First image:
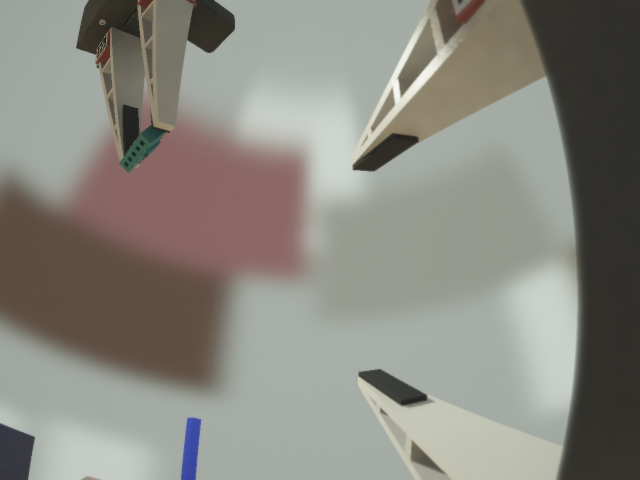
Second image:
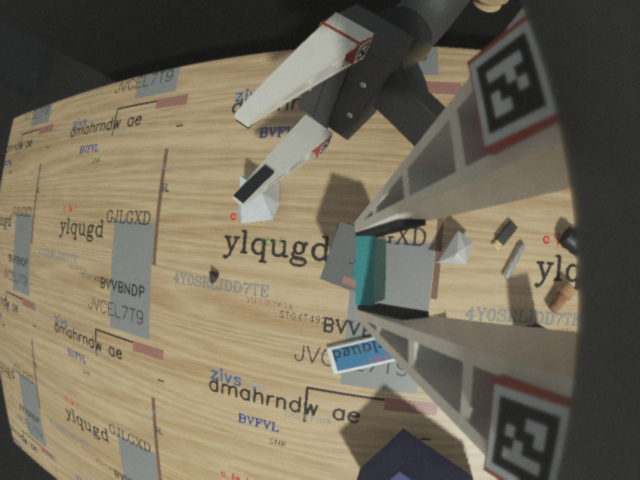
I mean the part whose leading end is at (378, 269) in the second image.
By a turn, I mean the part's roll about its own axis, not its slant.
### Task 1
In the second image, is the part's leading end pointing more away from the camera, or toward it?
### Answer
Away
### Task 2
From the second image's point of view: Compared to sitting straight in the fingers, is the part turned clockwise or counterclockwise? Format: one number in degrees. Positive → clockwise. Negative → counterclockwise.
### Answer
3
